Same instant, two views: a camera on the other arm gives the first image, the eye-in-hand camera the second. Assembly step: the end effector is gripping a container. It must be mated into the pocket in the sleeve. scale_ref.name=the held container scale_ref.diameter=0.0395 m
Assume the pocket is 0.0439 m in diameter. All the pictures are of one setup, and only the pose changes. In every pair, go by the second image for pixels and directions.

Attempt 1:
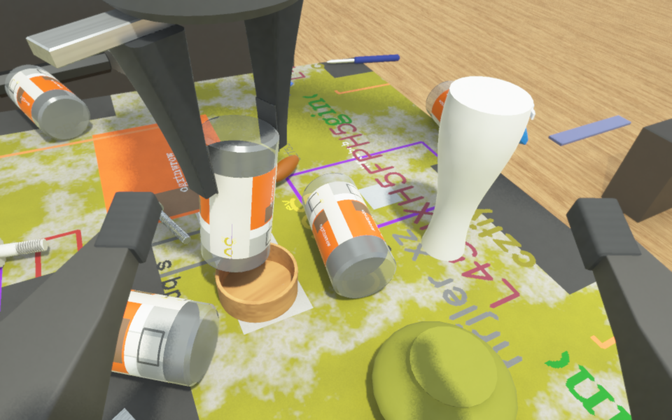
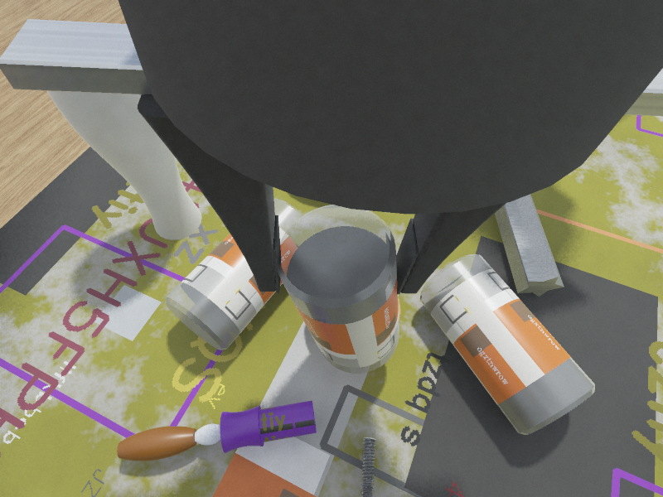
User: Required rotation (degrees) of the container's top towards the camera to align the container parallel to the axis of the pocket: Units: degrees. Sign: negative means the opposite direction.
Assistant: -1.9
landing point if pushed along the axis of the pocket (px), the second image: [357, 337]

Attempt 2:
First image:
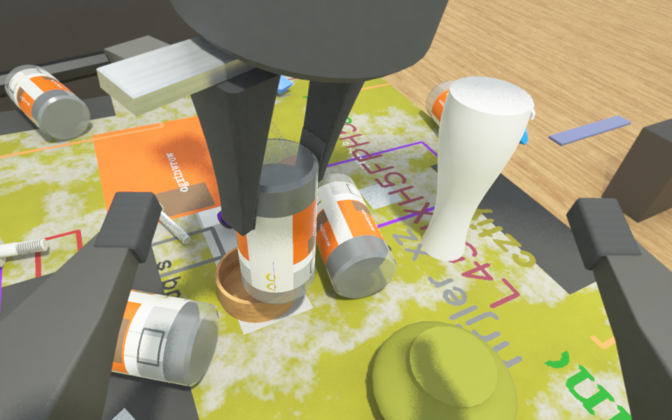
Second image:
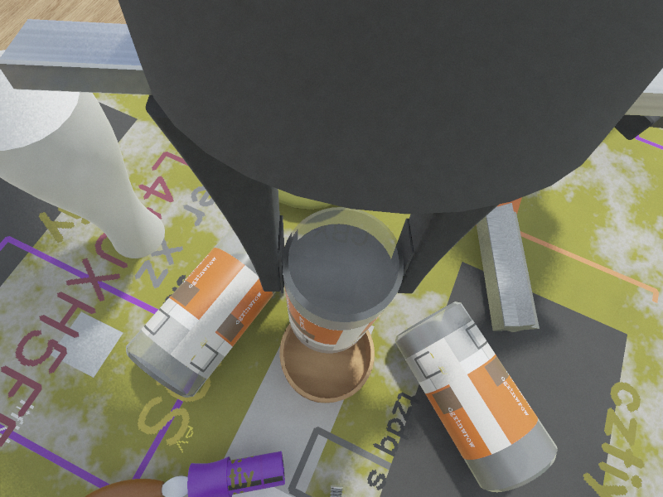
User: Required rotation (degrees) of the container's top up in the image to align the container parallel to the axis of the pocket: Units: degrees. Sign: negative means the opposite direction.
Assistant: 0.1
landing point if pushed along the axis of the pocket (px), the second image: [327, 316]
